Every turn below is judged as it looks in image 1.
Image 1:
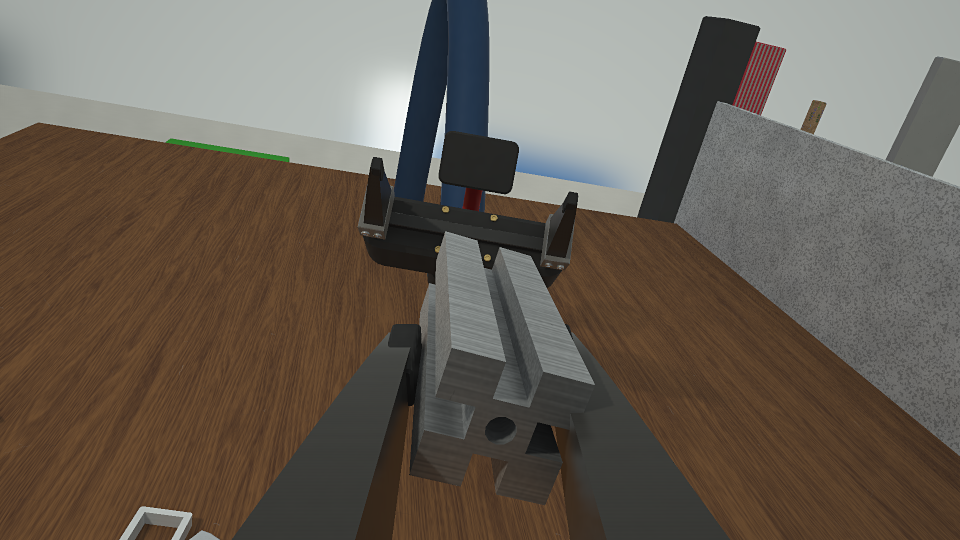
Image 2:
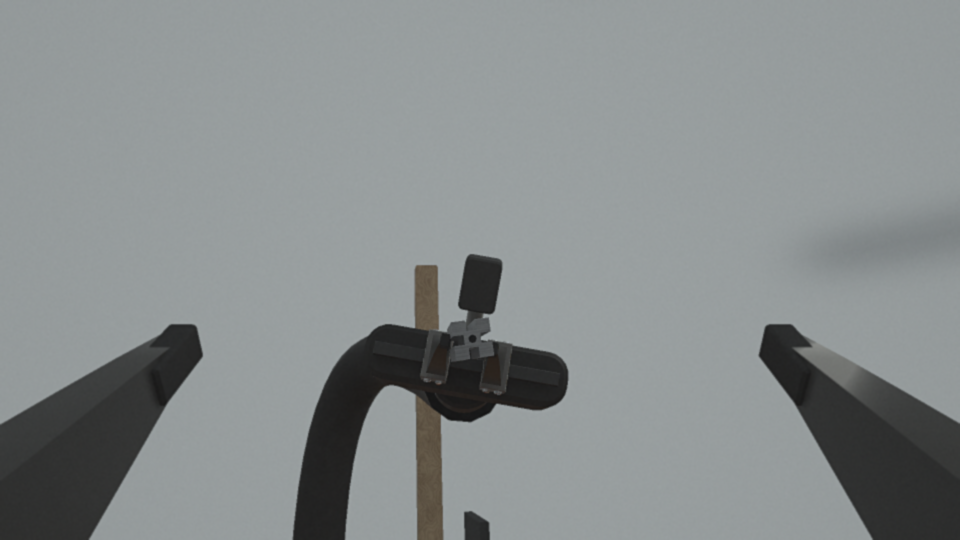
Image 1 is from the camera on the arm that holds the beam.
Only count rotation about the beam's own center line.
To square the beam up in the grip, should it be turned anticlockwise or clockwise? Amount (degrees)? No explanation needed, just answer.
Anticlockwise, 18°
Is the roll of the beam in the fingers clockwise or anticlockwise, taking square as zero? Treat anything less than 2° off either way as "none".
Clockwise
